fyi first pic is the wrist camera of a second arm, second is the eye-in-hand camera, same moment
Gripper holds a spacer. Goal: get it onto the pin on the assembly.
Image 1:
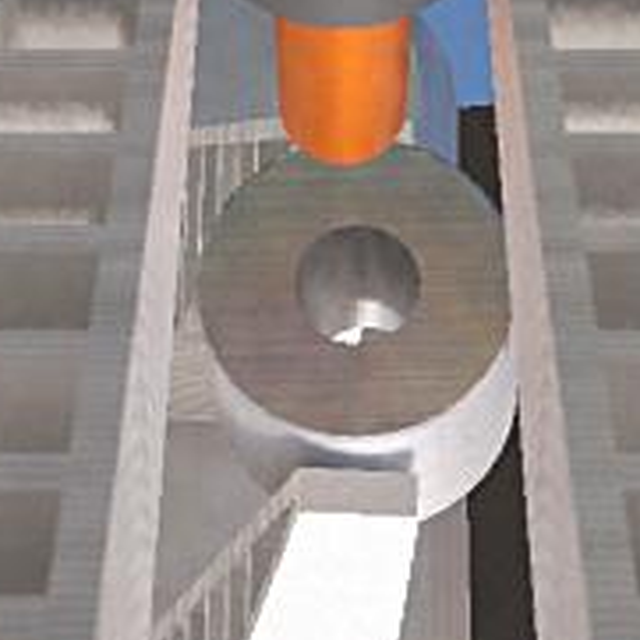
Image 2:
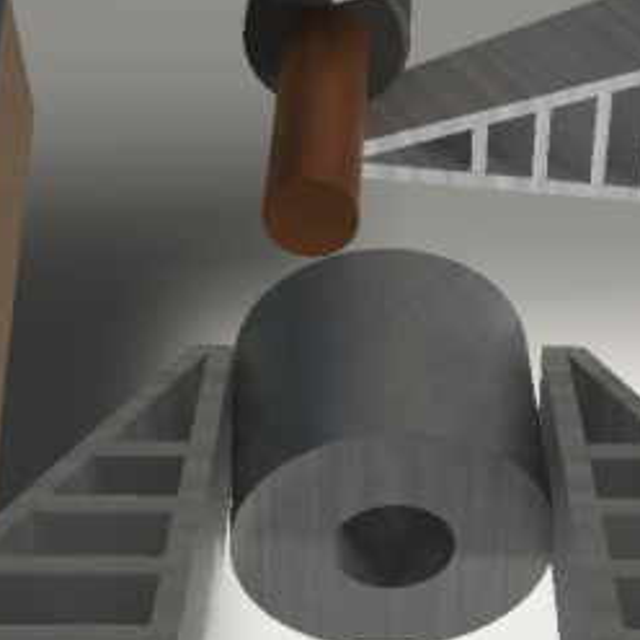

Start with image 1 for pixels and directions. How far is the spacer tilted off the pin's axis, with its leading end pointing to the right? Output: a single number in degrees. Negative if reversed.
-3
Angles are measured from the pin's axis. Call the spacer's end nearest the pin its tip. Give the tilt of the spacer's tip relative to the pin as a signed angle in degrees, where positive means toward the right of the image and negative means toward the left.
-3°
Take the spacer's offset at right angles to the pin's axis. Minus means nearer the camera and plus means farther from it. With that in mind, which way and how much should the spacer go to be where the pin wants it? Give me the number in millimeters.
+5.9 mm
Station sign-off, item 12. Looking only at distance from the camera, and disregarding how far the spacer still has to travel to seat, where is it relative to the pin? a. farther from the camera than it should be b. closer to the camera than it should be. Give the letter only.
b
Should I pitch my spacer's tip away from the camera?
No.
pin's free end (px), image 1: (342,104)
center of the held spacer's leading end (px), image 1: (357,283)
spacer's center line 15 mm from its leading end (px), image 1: (365,367)
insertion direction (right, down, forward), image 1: [0.00, -0.49, -0.87]
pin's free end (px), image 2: (310,218)
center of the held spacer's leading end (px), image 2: (380,359)
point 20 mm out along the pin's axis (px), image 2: (295,388)
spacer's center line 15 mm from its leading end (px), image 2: (390,515)
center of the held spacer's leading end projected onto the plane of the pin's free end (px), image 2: (384,228)
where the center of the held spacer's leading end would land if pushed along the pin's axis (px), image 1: (358,195)
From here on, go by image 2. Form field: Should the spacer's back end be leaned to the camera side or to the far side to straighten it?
The back end should be leaned 2° to the camera side.
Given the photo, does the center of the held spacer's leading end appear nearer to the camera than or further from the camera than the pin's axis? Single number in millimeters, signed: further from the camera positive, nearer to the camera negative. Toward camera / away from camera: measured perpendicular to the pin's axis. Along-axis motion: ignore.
0.6
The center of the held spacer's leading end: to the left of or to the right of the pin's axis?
right
